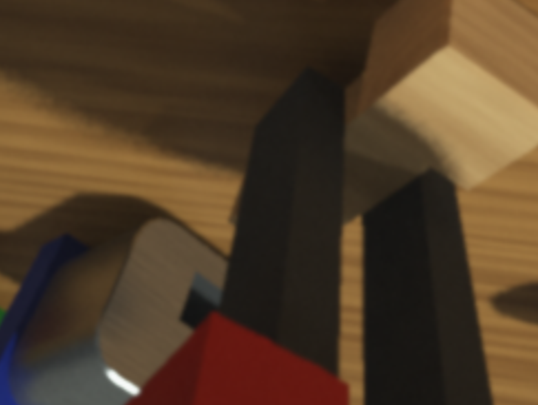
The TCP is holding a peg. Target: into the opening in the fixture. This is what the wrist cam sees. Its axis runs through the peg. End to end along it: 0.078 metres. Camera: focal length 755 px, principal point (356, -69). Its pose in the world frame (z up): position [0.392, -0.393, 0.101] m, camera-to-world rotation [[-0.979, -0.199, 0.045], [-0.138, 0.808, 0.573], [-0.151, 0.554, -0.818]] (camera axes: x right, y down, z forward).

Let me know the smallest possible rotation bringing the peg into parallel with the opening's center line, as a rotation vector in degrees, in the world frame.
[0, 0, -12]
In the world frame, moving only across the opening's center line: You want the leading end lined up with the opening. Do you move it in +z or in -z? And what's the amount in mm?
+z, 4.4 mm
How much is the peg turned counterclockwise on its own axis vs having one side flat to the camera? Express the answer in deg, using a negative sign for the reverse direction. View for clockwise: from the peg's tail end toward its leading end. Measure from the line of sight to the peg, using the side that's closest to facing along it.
31
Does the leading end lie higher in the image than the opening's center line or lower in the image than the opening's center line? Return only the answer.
Higher
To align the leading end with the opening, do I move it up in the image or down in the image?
Down
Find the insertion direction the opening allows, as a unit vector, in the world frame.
[0.65, 0.76, 0.00]
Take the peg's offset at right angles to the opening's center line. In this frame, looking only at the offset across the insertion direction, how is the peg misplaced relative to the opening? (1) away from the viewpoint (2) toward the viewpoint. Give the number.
2
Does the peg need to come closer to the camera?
No.
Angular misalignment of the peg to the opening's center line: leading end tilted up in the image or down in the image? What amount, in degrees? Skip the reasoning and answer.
Down, 8°
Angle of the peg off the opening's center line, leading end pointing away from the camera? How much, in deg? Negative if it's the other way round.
9
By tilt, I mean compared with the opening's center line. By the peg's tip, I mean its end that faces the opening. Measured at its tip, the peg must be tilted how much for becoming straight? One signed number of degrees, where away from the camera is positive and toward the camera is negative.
-9°
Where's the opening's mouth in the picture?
(214, 314)
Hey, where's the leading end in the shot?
(266, 219)
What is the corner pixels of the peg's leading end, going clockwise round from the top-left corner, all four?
(243, 184), (299, 217), (289, 255), (230, 222)
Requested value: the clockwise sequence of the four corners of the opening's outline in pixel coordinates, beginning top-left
(195, 271), (247, 308), (234, 358), (178, 320)
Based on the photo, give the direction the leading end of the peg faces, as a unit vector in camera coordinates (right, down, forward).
[-0.59, 0.61, 0.53]
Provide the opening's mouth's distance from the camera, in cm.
21.6 cm
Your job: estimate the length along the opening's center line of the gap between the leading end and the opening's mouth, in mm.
34.6 mm
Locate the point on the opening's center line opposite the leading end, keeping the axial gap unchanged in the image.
(313, 277)
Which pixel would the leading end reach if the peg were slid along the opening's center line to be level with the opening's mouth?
(170, 262)
